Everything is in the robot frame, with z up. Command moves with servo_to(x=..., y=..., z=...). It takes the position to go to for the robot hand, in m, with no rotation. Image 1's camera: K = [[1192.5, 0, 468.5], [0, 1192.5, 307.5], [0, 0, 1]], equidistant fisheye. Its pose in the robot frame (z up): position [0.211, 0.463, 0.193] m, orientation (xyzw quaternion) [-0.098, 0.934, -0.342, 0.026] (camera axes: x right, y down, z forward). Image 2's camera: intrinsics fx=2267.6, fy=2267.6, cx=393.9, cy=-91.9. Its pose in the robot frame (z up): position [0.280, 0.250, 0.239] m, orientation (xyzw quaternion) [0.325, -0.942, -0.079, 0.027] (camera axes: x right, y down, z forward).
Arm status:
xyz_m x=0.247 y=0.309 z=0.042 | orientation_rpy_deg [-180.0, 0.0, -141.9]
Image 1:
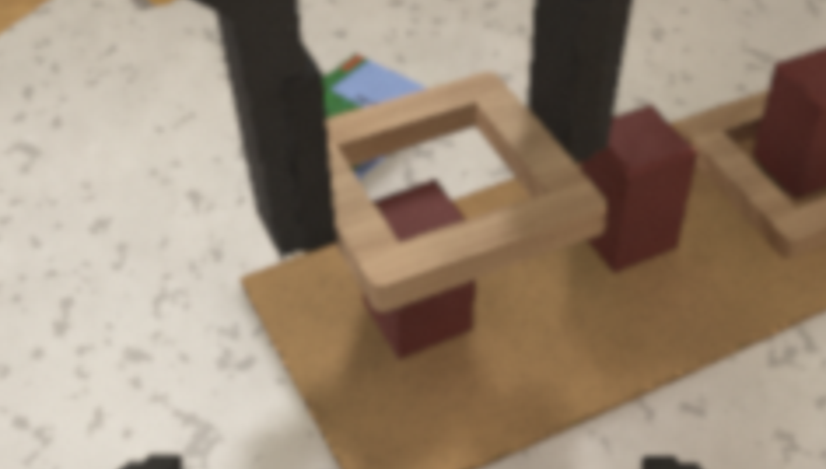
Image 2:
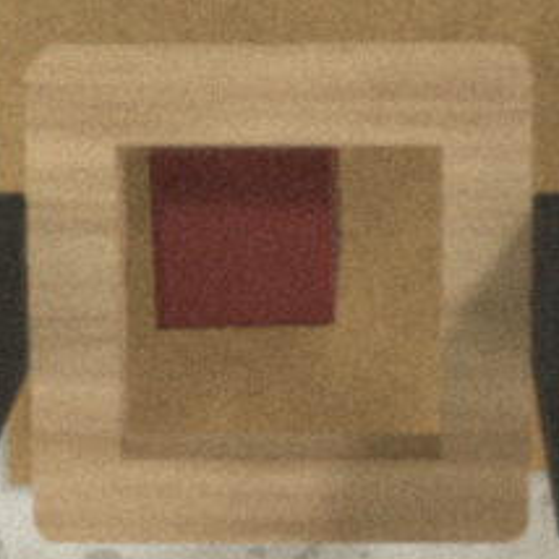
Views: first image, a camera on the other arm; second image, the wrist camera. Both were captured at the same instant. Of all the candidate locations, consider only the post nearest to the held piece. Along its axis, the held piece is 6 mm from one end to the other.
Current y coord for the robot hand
0.309

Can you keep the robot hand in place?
servo_to(x=0.247, y=0.309, z=0.042)
